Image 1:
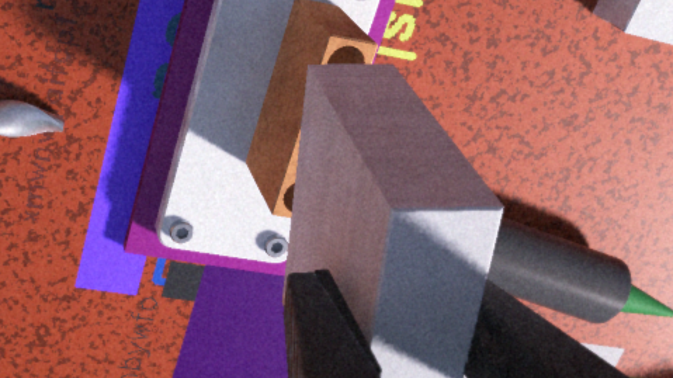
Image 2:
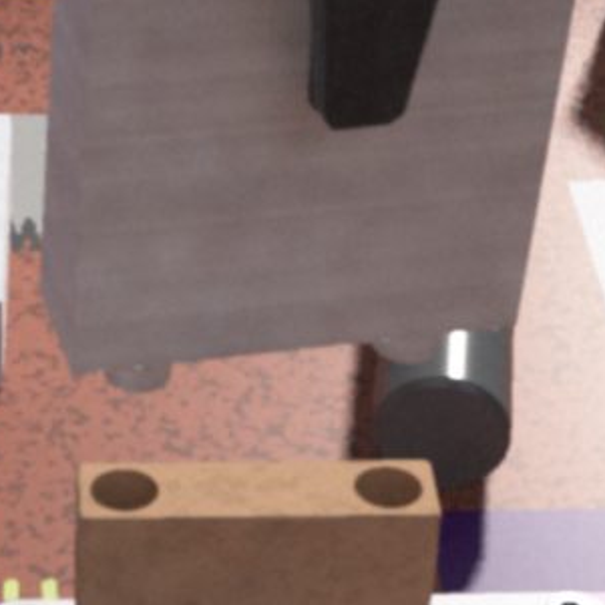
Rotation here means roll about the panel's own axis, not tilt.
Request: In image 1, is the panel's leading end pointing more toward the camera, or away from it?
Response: away
